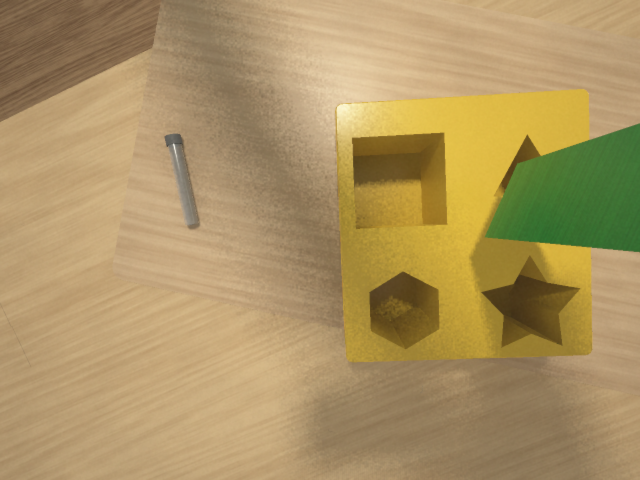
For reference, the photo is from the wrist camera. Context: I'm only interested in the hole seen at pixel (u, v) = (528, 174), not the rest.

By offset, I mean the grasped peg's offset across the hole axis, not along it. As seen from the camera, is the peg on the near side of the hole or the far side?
near

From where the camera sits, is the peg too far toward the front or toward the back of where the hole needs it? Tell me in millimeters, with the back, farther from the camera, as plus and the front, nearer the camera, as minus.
-21.4 mm

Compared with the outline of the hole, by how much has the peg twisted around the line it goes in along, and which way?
Anticlockwise, 5°.

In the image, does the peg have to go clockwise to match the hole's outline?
Yes.

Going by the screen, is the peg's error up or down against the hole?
The error is down on the screen.

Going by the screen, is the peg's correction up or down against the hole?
The correction is up on the screen.
